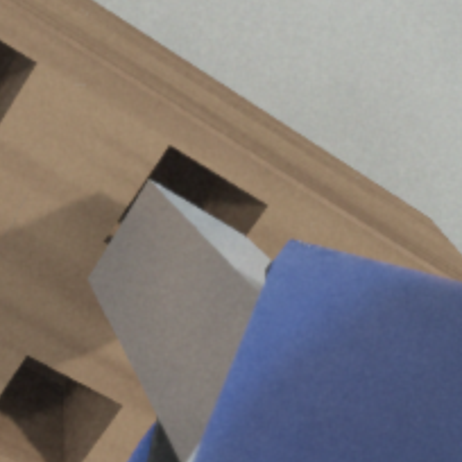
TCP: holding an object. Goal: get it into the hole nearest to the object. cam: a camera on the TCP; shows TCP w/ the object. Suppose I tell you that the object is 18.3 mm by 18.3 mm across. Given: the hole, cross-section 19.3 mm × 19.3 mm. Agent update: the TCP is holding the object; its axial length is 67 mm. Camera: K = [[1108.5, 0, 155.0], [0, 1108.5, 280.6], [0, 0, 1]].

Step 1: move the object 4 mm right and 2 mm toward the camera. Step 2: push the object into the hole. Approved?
Not yet. Tilt the object's tail end 9° left and 5° away from the camera, pivoting on its tip. Then make that move, and push it straight in.
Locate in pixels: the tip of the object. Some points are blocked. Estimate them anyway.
x=165, y=256
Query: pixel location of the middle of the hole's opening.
x=185, y=223
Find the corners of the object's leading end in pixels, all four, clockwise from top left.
x=149, y=184, x=237, y=236, x=181, y=324, x=92, y=276
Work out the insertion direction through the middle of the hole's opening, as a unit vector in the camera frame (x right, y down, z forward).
[-0.08, -0.41, 0.91]
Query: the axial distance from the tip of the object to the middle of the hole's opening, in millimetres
5 mm
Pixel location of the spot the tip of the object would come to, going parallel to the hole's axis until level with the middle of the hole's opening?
x=162, y=243
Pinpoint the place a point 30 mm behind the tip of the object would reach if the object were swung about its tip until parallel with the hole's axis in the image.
x=186, y=343
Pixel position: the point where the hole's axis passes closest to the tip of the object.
x=189, y=236
